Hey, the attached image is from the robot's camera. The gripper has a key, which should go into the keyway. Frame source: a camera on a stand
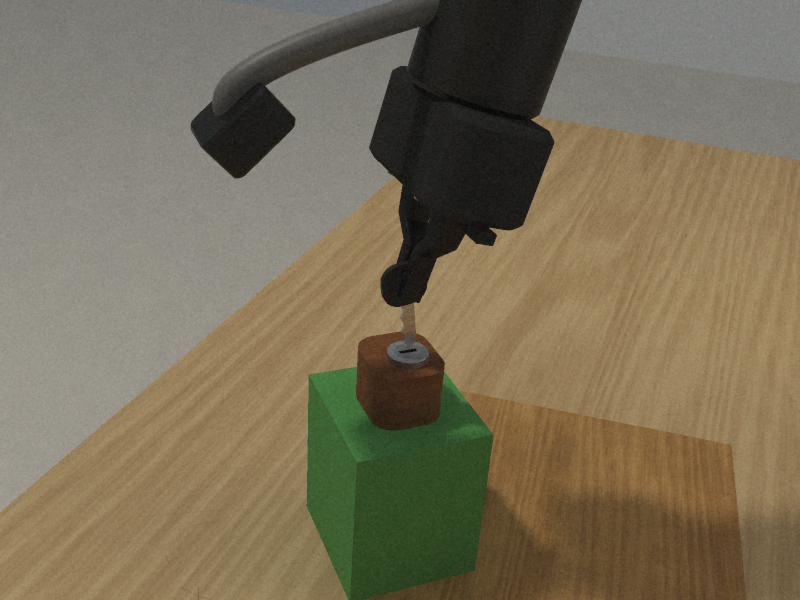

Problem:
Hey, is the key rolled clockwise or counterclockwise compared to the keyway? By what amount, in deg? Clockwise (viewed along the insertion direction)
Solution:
0 degrees
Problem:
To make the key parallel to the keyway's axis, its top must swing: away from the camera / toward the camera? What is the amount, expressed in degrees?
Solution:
away, 5 degrees
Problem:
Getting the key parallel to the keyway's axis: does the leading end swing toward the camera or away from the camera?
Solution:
toward
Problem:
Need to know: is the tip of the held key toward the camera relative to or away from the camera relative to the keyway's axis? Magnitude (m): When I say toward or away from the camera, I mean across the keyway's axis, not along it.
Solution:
away, 0.0027 m
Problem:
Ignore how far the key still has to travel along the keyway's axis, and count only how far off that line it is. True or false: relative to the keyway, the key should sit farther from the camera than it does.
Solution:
False
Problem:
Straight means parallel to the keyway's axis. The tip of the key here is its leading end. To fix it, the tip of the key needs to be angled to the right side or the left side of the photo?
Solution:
It needs to be angled to the left side.
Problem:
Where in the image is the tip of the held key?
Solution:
[408, 346]
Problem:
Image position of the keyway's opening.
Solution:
[407, 351]
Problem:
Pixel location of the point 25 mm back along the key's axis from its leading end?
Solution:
[405, 307]
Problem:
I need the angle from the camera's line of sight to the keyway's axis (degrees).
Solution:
58 degrees
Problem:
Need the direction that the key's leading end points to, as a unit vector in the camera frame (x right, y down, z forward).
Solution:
[0.07, 0.84, 0.55]
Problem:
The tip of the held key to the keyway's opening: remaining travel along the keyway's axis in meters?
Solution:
0.0014 m
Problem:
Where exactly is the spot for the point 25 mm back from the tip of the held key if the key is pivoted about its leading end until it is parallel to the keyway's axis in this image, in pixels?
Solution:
[411, 305]
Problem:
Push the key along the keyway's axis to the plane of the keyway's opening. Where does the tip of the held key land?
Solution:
[408, 348]
